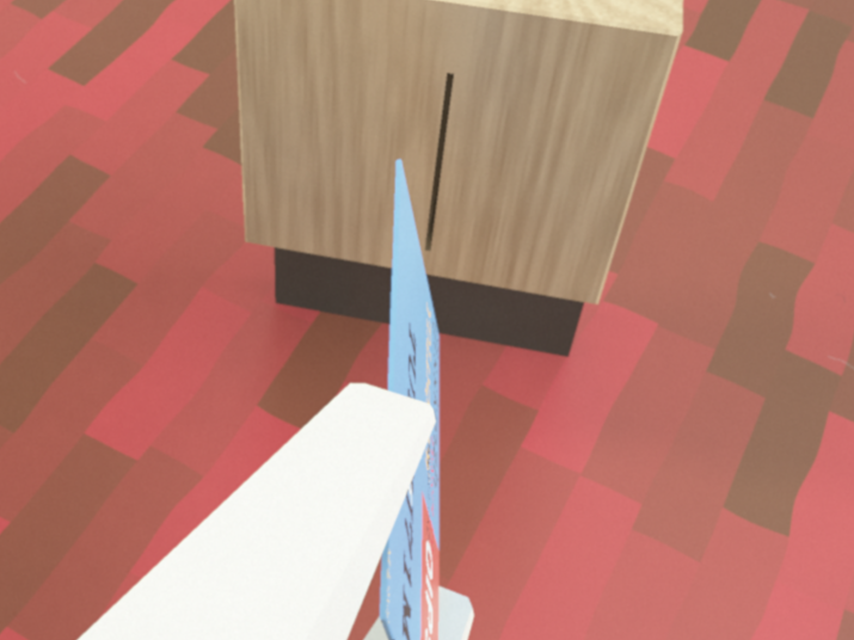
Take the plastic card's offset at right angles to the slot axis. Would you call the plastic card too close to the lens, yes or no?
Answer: Yes

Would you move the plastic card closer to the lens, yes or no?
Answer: No

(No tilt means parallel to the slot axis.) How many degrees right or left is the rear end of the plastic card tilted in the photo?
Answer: 8° right.

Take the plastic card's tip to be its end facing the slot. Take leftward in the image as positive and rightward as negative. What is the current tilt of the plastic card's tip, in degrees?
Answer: 8°

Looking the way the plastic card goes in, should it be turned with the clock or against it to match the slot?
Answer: With it
